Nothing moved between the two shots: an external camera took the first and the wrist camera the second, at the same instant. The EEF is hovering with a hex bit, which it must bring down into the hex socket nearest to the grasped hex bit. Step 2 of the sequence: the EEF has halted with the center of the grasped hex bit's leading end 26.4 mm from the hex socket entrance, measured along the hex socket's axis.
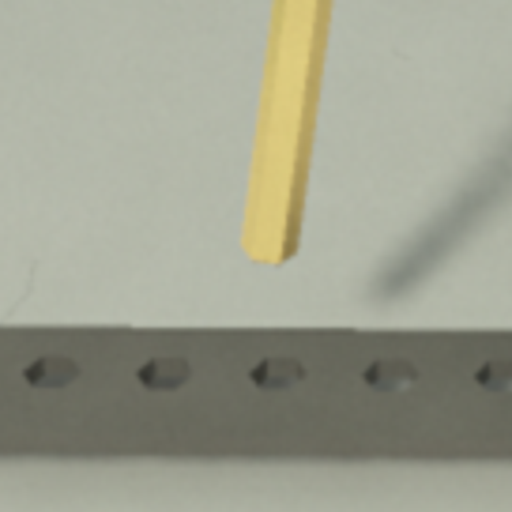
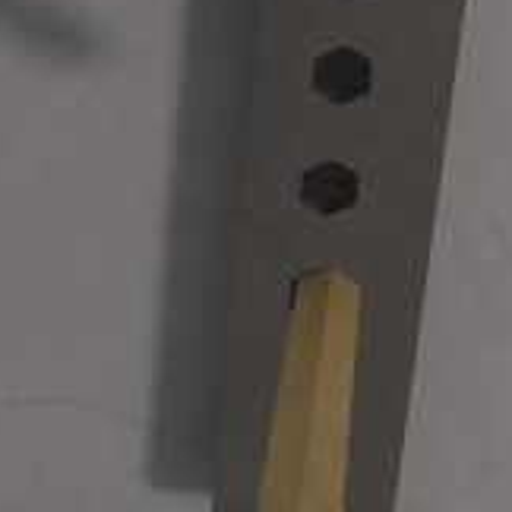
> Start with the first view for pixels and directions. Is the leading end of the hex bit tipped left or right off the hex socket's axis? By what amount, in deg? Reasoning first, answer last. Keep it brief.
Leading end at x=268, y=252
30 mm back along its center line: x=289, y=101
If it were straight, that would be at x=256, y=105
The difference has a component of 32.9 px right
At about 6.06 px/mm, that's 32.9 / 6.06 = 5.4 mm
Its rear end leans asin(5.4 / 30) = 10° that way, so its leading end points left
Final answer: left, 10 degrees
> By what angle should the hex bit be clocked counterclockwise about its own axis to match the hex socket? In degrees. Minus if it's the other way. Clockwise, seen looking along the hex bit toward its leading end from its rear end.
+1
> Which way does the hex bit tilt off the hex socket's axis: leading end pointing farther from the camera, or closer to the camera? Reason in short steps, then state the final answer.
If it were straight, the hex bit would be seen about 55° from end-on
It's seen about 58° from end-on
Its rear end leans 58 - 55 = 3° farther from the camera, so its leading end points closer to the camera
Final answer: closer
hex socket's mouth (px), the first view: x=278, y=374
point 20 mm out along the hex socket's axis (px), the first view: x=270, y=282
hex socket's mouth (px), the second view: x=329, y=188
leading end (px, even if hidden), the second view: x=327, y=298
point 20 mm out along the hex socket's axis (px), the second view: x=328, y=269
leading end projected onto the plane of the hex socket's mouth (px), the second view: x=329, y=187
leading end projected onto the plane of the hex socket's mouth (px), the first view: x=278, y=374
